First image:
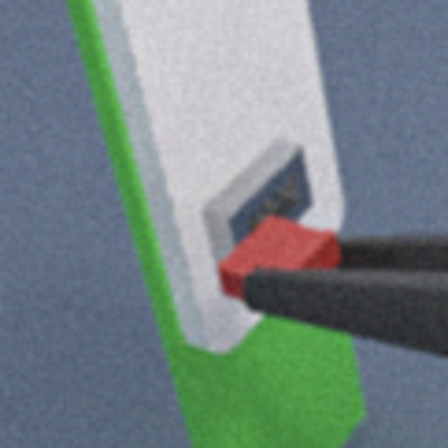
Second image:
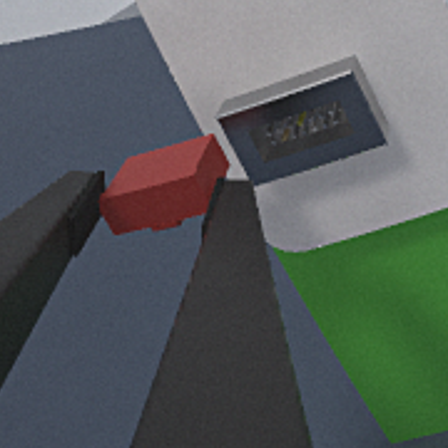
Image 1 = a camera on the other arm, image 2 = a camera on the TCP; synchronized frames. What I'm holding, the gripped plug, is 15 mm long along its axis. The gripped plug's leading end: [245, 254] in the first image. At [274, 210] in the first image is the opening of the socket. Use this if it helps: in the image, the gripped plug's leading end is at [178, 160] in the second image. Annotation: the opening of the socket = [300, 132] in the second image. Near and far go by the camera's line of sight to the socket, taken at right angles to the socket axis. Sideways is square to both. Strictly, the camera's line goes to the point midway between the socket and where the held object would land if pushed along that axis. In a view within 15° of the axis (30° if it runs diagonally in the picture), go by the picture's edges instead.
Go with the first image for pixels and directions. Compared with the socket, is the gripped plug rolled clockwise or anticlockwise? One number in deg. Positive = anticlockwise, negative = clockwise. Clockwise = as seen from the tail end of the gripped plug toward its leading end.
-1
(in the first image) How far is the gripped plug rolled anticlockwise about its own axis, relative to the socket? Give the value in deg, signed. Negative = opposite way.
-1
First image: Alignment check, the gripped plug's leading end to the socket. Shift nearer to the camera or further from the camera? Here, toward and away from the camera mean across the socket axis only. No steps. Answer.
Further
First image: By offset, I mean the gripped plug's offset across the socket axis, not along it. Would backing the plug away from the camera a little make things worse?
No
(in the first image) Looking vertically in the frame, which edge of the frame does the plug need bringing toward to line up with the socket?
The top edge
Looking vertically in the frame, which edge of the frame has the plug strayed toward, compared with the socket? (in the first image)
The bottom edge
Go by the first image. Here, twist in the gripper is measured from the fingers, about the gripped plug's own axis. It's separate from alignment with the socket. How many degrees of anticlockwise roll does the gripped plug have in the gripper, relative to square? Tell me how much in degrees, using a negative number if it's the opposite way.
23
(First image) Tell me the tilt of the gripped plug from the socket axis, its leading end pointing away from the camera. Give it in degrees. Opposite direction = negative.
0
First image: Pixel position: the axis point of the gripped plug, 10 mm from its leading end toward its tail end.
[288, 267]
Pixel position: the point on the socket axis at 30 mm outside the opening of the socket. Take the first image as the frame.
[400, 242]
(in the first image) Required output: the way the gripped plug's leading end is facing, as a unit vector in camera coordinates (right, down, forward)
[-0.87, -0.18, 0.45]
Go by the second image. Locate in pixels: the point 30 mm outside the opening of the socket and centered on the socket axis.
[270, 225]
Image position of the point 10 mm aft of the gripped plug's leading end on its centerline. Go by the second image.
[161, 190]
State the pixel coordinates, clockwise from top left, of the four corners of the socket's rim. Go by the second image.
[247, 130], [338, 99], [355, 133], [264, 163]
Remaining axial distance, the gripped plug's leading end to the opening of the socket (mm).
8 mm
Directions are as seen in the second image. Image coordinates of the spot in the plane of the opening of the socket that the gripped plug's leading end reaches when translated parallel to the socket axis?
[190, 139]
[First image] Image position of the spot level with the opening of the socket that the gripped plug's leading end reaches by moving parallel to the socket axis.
[212, 245]
